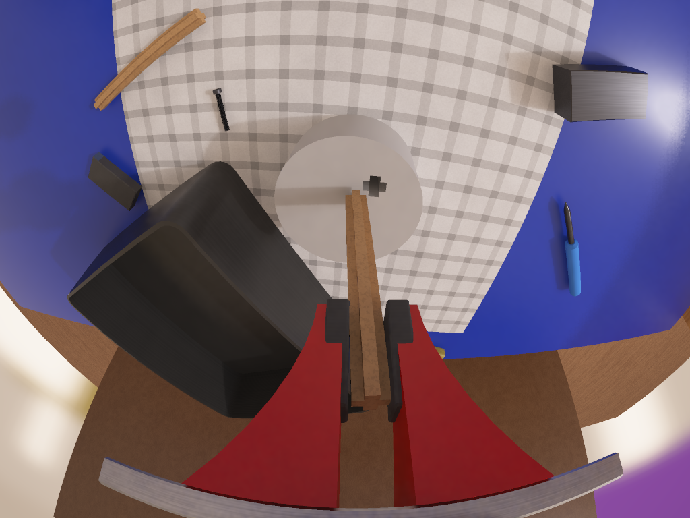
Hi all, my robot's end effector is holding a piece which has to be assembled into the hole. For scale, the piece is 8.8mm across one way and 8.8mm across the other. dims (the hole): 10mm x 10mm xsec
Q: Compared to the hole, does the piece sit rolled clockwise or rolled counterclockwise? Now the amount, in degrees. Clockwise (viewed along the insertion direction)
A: counterclockwise, 2°

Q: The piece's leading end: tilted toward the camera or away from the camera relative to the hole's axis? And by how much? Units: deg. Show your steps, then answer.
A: Leading end at (355, 198)
50 mm back along its center line: (362, 283)
If it were straight, that would be at (347, 284)
The difference has a component of 1.9 px toward the camera
At about 2.32 px/mm, that's 1.9 / 2.32 = 0.8 mm
Its tail end leans asin(0.8 / 50) = 1° that way, so its leading end points away from the camera
Answer: away, 1°

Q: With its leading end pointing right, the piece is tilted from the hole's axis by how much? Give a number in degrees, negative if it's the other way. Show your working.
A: Leading end at (355, 198)
50 mm back along its center line: (362, 283)
If it were straight, that would be at (347, 284)
The difference has a component of 14.7 px right
At about 3.37 px/mm, that's 14.7 / 3.37 = 4.4 mm
Its tail end leans asin(4.4 / 50) = 5° that way, so its leading end points left
Answer: -5

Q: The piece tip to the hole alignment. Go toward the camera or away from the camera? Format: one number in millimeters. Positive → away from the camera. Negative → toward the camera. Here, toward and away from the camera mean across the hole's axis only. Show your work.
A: Leading end at (355, 198), hole at (374, 186)
Gap along the axis ≈ 2.5 mm
Pushed straight in, it lands at (355, 195)
Its miss has a component of 9.7 px away from the camera
Scale that way ≈ 2.04 px/mm
Offset = 9.7 / 2.04 = 4.8 mm
Answer: -4.8

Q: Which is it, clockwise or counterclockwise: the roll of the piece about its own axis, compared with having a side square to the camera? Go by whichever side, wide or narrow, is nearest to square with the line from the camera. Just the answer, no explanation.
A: clockwise
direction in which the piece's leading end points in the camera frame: [-0.02, -0.65, 0.76]
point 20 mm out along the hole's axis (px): (374, 212)
